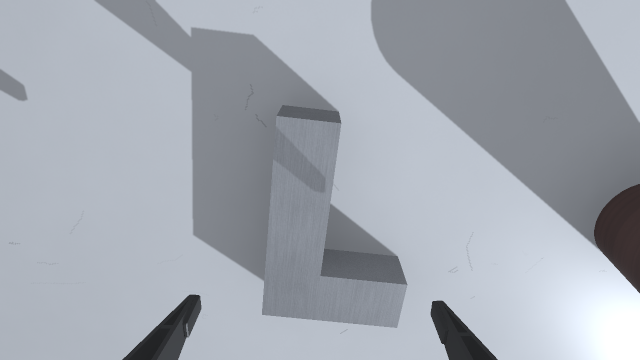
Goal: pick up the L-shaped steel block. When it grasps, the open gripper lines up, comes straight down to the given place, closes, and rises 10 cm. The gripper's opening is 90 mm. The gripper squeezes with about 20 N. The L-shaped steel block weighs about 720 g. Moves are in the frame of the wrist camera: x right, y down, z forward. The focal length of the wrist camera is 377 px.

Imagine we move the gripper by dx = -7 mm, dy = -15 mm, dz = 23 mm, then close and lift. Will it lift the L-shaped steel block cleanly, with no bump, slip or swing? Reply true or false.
false

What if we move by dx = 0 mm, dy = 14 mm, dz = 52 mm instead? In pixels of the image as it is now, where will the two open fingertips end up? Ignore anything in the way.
[232, 296] and [402, 301]

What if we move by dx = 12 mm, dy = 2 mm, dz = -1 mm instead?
[232, 308] and [463, 313]

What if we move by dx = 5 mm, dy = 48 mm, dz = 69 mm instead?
[246, 346] and [403, 349]

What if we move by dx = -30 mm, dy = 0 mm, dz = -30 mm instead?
[73, 333] and [363, 340]
